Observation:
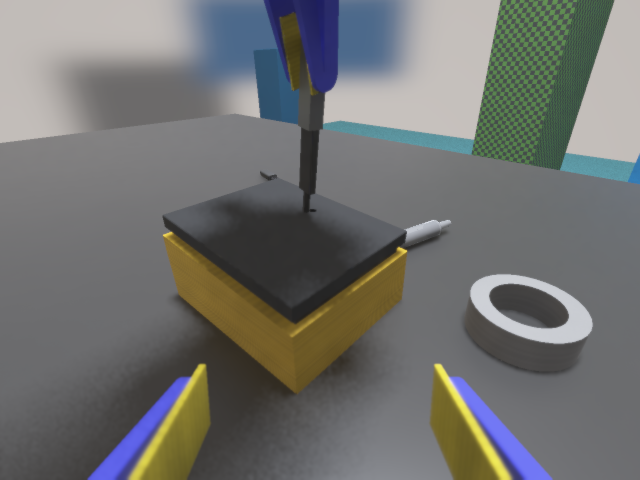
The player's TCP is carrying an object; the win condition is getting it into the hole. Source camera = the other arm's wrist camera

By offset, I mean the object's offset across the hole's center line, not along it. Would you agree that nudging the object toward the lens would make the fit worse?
Yes

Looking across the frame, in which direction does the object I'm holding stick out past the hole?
To the left.

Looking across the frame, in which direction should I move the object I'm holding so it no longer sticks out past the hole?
To the right.

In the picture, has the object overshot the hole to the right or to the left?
It has overshot to the left.

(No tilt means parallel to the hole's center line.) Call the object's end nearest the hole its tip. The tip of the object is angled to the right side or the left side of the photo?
It is angled to the left side.

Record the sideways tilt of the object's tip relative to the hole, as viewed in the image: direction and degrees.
Left, 2°
